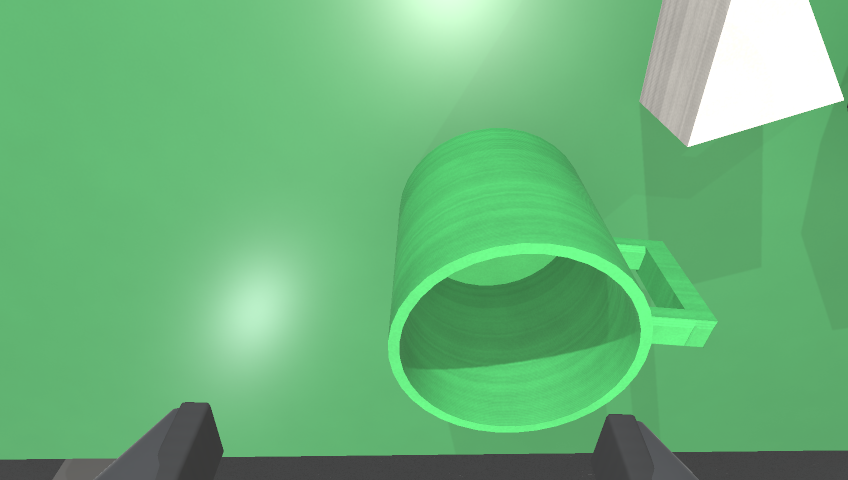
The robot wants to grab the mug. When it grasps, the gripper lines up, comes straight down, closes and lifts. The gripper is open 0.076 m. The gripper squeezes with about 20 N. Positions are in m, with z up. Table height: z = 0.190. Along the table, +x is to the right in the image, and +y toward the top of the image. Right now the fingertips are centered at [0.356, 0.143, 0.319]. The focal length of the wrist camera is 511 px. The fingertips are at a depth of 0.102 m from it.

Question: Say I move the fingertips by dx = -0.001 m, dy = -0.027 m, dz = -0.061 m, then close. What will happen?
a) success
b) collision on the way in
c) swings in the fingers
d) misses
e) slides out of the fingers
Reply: a
